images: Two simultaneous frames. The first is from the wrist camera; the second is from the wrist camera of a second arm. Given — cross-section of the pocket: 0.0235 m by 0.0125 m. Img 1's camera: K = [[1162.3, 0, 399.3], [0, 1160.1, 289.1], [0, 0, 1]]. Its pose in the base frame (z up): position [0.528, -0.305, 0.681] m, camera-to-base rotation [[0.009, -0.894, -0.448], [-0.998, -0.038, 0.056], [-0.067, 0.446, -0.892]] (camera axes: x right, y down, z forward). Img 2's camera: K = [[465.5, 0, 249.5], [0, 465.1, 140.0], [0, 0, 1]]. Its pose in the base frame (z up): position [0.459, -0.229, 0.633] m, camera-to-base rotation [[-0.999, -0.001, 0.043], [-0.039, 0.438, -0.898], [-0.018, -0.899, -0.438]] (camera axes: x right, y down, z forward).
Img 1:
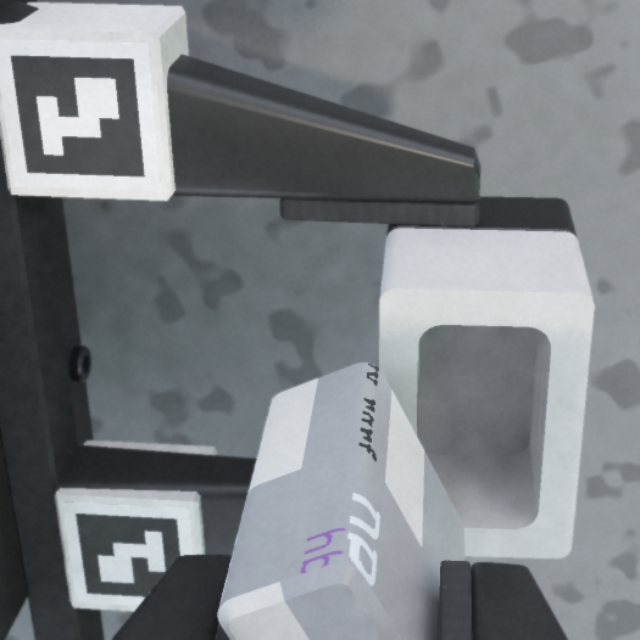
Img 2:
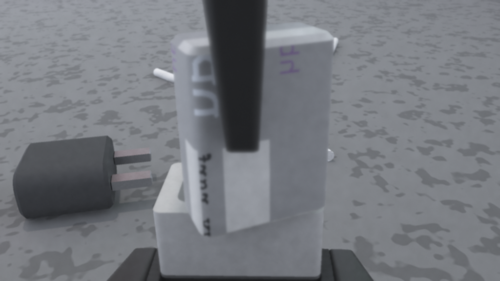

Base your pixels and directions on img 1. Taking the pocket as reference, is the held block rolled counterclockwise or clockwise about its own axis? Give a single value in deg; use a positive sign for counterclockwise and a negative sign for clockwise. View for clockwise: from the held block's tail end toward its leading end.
25

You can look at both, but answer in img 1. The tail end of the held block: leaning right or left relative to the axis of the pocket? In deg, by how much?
0 degrees

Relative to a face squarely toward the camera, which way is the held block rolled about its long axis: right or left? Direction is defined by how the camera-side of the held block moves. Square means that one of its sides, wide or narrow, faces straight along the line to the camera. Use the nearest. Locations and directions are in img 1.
left

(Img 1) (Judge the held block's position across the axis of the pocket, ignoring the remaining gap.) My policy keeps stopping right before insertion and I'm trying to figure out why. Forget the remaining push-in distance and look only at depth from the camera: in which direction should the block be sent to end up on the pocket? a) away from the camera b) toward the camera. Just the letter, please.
b

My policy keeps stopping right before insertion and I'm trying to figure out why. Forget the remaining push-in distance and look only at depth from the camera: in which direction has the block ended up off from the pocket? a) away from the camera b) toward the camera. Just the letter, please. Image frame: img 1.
a

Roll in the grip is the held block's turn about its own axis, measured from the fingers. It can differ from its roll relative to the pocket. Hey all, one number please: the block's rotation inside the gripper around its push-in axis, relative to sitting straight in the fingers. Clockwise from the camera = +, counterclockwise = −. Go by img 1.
-25°

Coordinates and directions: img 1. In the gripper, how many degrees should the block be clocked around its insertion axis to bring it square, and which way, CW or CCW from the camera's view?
25° CW

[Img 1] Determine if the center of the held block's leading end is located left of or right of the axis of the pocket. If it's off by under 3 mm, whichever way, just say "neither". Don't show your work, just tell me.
left

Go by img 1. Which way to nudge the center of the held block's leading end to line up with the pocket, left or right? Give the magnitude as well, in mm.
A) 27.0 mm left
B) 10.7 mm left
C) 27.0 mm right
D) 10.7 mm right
D
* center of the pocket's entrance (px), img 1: (480, 431)
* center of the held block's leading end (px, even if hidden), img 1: (370, 464)
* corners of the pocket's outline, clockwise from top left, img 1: (418, 324), (552, 327), (537, 529), (414, 526)
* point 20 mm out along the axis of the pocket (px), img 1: (487, 565)
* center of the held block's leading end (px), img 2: (255, 208)
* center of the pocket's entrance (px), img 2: (240, 185)
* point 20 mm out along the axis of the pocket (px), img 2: (237, 87)
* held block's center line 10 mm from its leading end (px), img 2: (254, 157)
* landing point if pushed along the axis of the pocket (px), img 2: (255, 215)
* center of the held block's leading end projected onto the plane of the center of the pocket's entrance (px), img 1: (370, 456)
